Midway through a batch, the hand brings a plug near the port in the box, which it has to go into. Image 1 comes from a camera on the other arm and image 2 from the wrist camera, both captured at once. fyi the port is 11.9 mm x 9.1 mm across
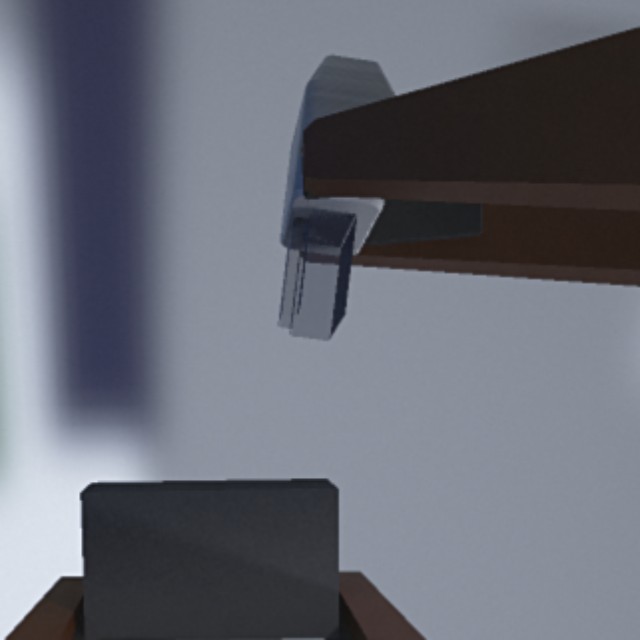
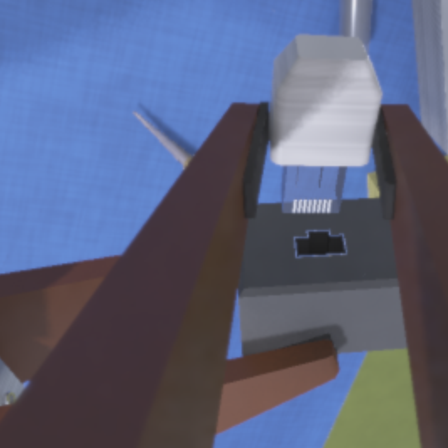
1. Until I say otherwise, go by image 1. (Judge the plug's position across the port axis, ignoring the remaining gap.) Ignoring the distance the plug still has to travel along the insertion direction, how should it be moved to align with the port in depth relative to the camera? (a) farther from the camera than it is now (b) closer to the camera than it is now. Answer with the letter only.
a

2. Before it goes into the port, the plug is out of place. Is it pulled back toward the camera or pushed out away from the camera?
Pulled back

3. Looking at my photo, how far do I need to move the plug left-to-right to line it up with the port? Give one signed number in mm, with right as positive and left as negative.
-13.9 mm

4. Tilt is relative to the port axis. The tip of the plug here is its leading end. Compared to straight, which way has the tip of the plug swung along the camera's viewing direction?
Toward the camera

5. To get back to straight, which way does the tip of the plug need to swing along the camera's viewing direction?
Away from the camera

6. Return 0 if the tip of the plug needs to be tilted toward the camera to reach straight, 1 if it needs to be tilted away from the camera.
1

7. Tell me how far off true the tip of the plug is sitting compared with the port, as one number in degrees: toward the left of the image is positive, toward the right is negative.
7°

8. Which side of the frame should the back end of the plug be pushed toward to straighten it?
Left

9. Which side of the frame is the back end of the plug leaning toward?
Right
